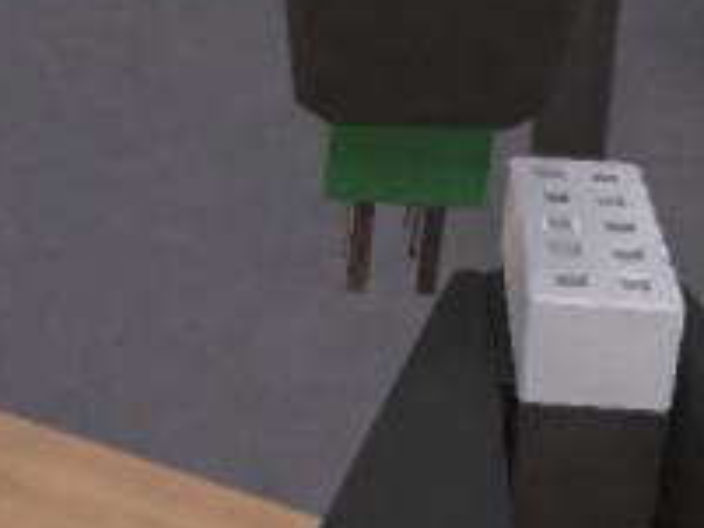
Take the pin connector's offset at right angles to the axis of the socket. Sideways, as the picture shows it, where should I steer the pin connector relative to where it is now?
Further right
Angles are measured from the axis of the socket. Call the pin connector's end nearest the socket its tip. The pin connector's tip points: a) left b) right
a
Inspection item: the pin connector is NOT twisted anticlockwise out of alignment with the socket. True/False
False
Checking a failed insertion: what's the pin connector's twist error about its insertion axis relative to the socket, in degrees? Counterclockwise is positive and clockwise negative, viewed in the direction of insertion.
5°
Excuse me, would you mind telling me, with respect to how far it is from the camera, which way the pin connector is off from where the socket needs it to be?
Too near the camera
